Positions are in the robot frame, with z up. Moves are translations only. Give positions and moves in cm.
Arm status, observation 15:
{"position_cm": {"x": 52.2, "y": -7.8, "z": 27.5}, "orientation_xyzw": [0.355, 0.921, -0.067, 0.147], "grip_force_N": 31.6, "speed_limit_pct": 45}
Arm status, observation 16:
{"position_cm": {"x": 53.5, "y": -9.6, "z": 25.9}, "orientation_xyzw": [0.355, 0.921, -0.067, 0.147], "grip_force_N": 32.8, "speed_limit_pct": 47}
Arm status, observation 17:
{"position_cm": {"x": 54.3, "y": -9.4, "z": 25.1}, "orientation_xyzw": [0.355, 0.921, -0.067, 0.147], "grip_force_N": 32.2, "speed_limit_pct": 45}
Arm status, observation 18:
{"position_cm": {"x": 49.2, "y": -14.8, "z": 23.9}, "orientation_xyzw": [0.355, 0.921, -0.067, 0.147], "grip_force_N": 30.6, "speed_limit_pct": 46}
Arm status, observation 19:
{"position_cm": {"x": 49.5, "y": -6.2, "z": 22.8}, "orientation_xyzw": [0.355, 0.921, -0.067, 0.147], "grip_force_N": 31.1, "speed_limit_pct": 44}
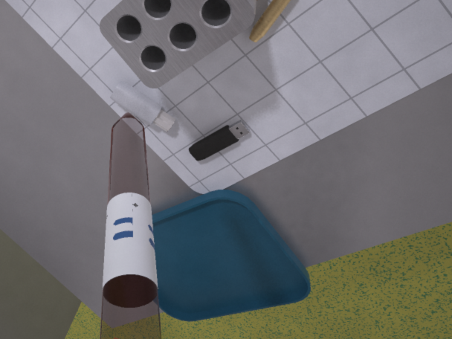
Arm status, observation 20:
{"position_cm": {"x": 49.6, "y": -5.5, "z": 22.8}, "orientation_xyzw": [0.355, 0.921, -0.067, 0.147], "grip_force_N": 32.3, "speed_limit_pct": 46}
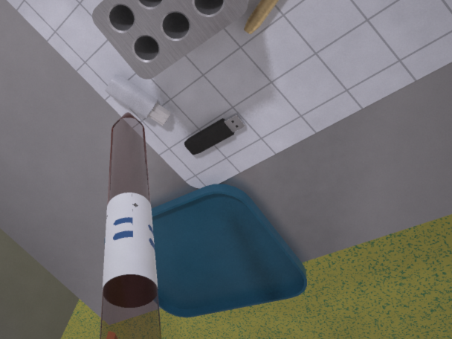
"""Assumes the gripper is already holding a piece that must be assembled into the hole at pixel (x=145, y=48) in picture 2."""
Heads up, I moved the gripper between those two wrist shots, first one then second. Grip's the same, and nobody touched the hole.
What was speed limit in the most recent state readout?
46%
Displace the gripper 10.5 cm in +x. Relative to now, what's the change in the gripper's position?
{"x": 10.5, "y": 0.0, "z": 0.0}
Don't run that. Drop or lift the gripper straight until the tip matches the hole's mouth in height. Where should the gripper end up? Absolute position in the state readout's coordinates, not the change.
{"x": 49.6, "y": -5.5, "z": 16.6}
